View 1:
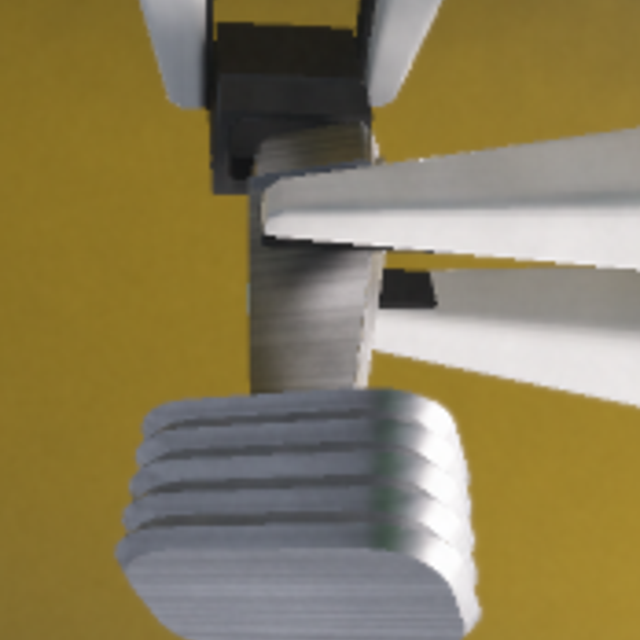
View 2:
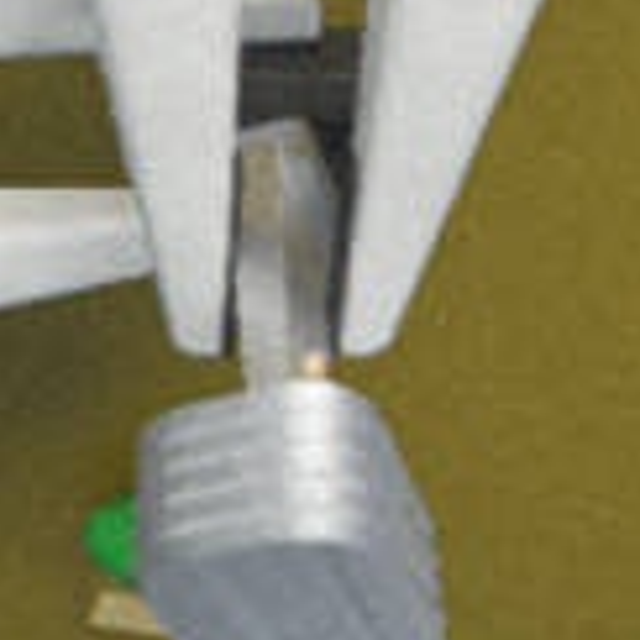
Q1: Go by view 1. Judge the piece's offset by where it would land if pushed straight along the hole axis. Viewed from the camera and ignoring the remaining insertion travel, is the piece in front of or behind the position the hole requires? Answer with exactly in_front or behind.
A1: in_front
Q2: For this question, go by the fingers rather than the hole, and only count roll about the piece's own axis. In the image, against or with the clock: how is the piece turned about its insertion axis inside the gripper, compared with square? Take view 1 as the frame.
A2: against the clock
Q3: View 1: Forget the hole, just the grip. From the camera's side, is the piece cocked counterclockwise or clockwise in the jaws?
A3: counterclockwise
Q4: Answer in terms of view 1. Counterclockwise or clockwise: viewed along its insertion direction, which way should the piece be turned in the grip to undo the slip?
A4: It should be turned clockwise in the grip.
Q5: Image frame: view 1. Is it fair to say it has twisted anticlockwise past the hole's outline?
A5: Yes
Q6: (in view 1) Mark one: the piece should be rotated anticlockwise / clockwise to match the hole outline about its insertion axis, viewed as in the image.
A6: clockwise
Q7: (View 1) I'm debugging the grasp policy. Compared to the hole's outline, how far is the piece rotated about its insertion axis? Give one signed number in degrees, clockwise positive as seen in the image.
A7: -23.1°
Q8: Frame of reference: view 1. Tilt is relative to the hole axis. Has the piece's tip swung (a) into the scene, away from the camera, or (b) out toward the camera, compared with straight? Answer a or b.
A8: a
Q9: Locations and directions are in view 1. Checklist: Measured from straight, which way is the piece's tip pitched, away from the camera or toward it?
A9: The tip is pitched 2.5° away from the camera.
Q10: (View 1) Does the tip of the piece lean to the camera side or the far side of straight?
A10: It leans to the far side, by 2.5°.
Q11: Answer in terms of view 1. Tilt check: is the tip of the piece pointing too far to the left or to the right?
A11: right
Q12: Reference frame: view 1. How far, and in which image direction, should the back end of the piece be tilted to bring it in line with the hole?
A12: 8.9° to the right
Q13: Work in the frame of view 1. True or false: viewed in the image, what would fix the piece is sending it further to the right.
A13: False
